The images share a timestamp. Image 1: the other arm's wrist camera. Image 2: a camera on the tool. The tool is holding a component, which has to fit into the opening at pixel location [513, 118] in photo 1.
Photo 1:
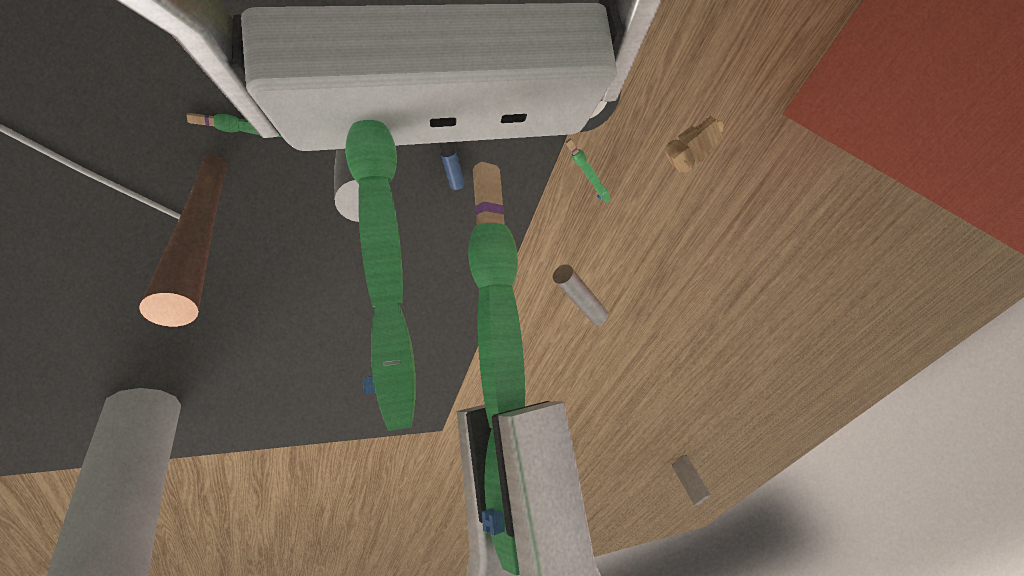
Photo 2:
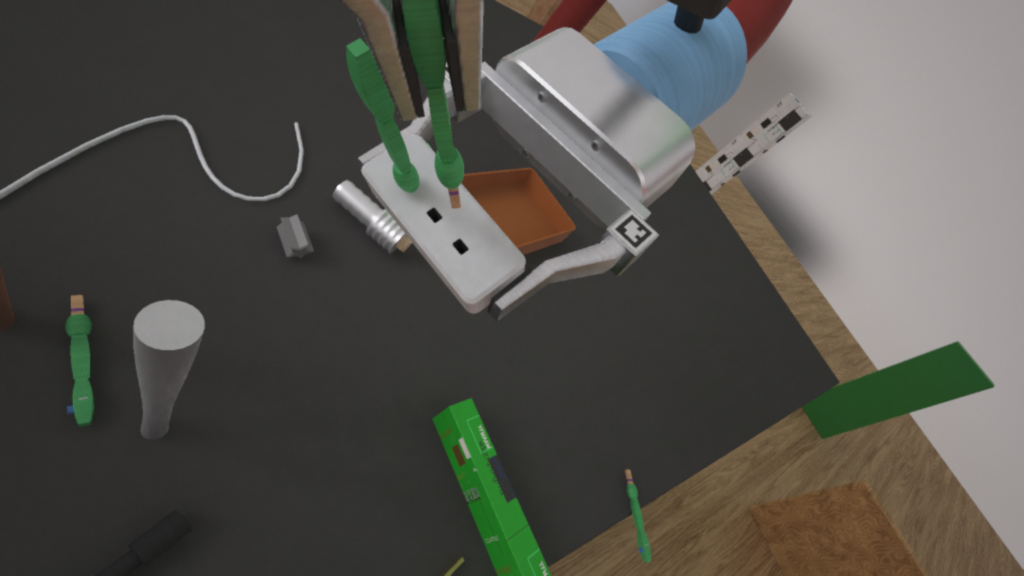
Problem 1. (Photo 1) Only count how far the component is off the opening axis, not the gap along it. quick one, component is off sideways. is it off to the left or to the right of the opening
to the left
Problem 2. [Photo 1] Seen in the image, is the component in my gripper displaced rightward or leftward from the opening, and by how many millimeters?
Leftward, 7.8 mm
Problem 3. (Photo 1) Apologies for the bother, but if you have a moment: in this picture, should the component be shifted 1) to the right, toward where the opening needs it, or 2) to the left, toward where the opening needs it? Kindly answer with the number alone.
1
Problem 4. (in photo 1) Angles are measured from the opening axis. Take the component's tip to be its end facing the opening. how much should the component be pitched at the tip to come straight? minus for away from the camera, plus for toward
+3°
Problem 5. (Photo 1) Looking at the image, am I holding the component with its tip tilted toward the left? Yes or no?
No
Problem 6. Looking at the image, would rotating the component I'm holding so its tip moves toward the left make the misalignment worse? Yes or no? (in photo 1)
No
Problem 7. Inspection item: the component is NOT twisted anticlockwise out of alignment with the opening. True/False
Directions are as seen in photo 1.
True
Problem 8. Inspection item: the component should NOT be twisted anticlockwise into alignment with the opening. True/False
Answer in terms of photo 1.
False
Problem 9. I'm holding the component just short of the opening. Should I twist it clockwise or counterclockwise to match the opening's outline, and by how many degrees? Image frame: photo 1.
Counterclockwise, 31 degrees.
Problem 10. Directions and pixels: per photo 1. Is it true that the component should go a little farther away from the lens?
Yes
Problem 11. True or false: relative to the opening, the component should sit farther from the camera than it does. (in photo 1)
True
